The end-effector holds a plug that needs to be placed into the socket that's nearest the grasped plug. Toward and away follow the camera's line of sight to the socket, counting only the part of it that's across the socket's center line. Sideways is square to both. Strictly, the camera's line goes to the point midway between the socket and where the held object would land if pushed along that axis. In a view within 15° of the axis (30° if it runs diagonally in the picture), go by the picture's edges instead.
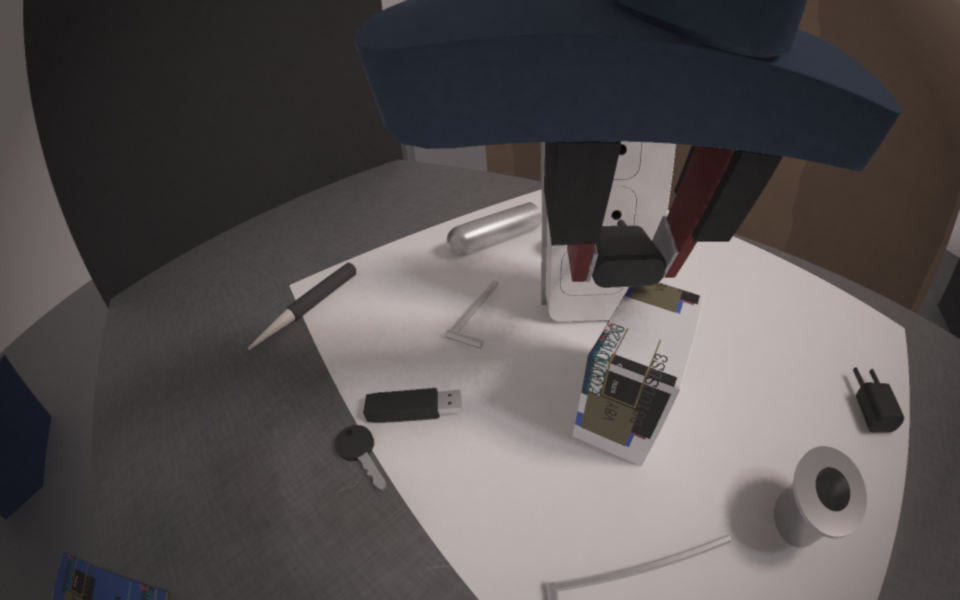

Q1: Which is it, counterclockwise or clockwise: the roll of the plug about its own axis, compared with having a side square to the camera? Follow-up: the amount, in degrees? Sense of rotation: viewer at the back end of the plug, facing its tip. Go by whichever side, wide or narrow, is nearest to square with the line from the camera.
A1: Clockwise, 32°
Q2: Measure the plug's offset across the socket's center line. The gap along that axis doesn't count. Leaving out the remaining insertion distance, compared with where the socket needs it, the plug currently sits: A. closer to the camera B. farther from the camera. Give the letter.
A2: B
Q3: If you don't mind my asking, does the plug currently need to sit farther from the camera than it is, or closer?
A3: closer
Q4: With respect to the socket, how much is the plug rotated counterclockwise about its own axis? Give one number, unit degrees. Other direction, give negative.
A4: 1
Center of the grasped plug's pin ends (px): (603, 223)
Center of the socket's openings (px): (599, 215)
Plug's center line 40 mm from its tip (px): (625, 261)
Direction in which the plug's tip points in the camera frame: [0.05, -0.59, 0.81]
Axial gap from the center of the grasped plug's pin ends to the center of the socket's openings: 6.4 mm
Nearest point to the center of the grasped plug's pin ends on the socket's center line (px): (602, 219)
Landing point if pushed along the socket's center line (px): (600, 218)
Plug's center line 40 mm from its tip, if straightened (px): (625, 261)
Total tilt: 0°
